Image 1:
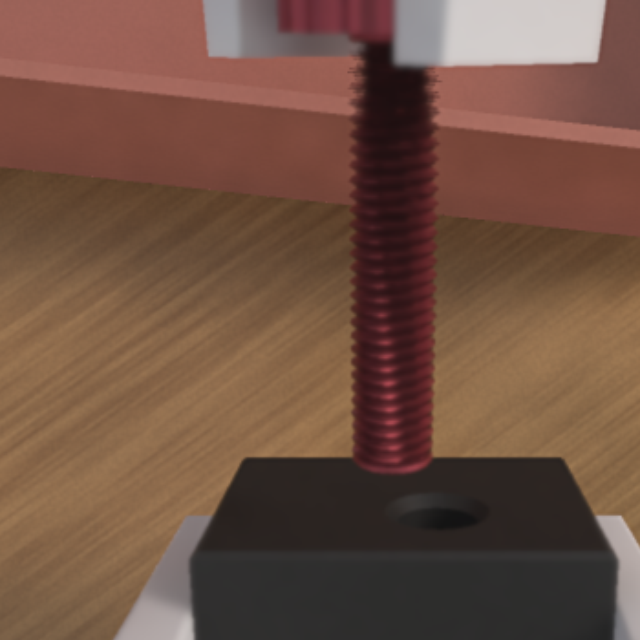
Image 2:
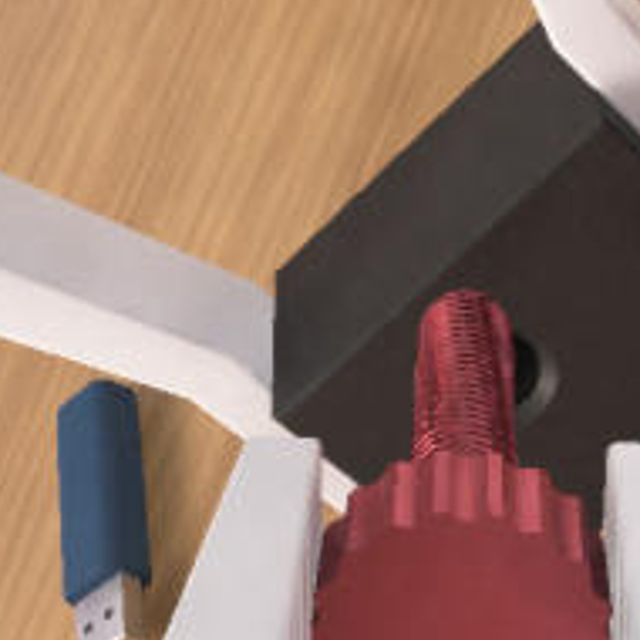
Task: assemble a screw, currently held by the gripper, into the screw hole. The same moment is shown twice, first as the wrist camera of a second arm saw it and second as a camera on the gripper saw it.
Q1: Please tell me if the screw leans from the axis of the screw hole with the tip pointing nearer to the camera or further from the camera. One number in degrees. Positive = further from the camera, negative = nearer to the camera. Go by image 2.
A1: 5.3

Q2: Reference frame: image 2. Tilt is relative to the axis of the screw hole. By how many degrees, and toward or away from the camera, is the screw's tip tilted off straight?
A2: 5.3 degrees, away from the camera.

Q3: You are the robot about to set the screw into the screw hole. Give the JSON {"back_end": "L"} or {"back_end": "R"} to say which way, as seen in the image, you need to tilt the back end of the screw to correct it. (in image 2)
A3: {"back_end": "R"}

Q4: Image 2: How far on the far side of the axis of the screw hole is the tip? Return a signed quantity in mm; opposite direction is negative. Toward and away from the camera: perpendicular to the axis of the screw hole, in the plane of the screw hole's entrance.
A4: -10.8

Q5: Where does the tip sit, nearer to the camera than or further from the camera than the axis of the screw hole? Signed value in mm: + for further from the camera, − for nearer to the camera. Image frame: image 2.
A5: -10.8
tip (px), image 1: (392, 458)
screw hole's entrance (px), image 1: (437, 510)
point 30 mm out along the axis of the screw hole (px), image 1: (440, 233)
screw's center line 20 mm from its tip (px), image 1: (393, 255)
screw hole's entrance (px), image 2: (495, 379)
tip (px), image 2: (465, 331)
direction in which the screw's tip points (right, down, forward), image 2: [0.02, -0.39, 0.92]
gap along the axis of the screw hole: 9.1 mm
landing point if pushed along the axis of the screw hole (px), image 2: (457, 281)
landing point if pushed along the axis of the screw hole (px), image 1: (392, 544)
